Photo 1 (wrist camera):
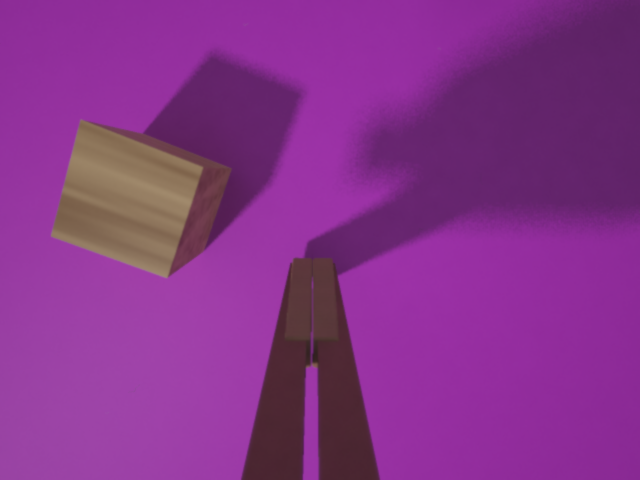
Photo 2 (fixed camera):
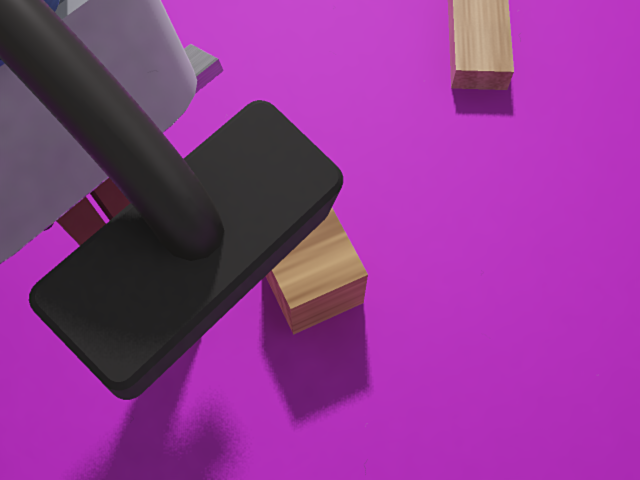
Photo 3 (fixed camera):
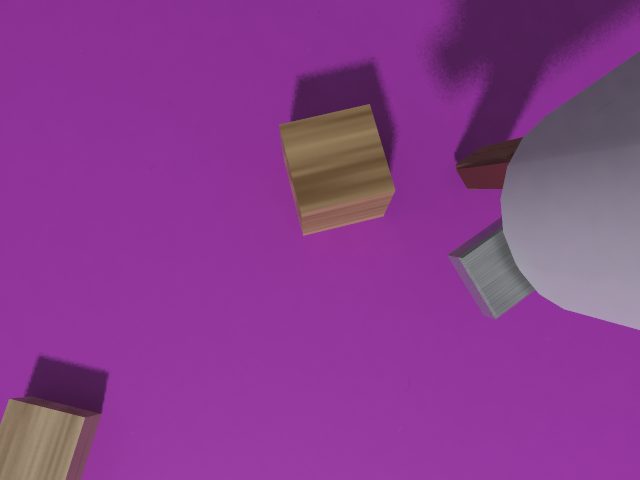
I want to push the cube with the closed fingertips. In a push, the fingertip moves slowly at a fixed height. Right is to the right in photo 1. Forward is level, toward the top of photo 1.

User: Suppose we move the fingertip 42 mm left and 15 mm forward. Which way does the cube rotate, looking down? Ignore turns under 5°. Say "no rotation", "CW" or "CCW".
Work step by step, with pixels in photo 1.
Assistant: The push goes from (312, 270) to (189, 229).
In photo 1, it goes mostly left.
The center of mass is at (153, 197). Projected to the push's height, it's at (169, 195).
The push's line passes below the center of mass.
Pushing left, below the center of mass, turns it clockwise.
Answer: CW
